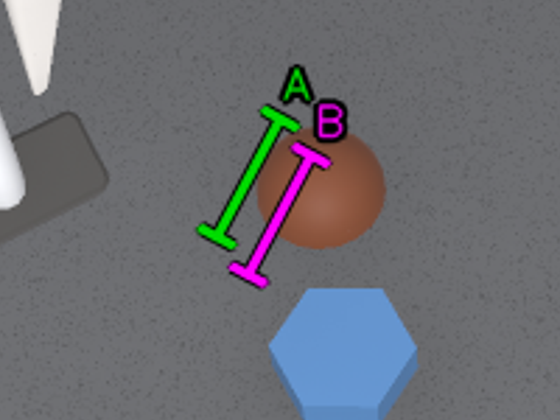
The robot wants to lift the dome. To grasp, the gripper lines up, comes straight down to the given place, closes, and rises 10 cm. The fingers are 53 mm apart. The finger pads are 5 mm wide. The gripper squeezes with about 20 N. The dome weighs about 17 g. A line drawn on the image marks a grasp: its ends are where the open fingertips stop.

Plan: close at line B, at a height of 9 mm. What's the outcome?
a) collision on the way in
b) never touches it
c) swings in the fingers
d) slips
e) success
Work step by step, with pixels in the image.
Open fingertips: [248, 274] and [311, 155]
Way in: a finger hits the dome at [312, 140].
Answer: a
